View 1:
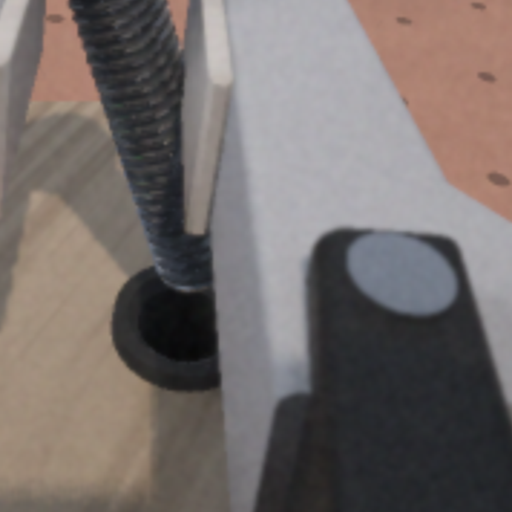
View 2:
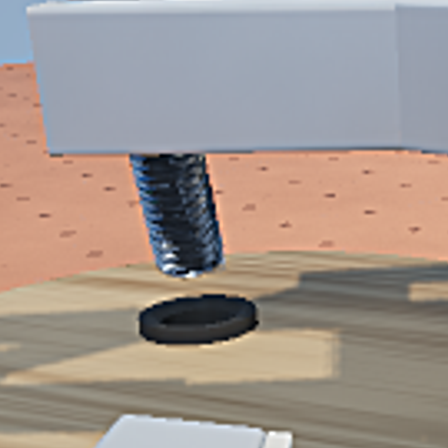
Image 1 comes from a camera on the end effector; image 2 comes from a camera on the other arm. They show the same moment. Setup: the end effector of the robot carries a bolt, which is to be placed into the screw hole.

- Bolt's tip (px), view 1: (199, 260)
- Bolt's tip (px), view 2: (190, 258)
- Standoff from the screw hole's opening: 6 mm
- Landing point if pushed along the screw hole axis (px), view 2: (196, 310)
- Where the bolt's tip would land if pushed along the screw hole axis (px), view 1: (191, 313)
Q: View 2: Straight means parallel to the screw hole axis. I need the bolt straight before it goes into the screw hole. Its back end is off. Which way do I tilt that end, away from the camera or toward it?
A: Away from the camera.
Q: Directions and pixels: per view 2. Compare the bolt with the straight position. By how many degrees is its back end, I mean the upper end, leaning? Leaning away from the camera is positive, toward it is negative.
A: -21°
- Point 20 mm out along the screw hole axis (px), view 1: (213, 132)
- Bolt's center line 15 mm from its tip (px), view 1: (156, 123)
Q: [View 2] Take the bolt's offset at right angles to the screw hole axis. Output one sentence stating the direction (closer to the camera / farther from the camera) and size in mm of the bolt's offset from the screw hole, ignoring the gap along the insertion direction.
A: The bolt is 1 mm farther from the camera.
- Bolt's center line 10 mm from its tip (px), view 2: (173, 184)
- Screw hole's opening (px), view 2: (197, 311)
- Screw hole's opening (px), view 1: (185, 314)
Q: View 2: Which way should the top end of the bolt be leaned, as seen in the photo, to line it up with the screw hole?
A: Right
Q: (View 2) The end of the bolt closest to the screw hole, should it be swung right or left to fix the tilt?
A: It should be swung left.
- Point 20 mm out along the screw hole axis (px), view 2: (178, 136)
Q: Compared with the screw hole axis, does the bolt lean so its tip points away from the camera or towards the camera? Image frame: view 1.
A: Away
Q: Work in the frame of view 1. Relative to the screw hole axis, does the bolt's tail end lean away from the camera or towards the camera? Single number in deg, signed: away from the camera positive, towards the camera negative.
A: -2
